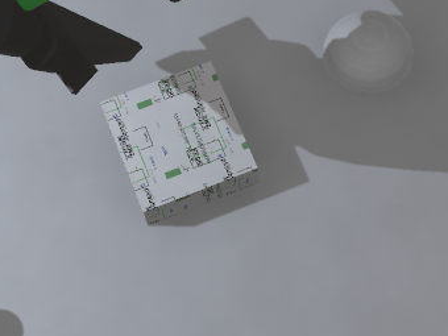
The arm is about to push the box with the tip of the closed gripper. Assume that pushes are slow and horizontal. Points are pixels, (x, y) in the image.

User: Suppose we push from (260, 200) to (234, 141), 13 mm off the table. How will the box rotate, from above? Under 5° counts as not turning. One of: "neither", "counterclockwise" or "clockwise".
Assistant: counterclockwise
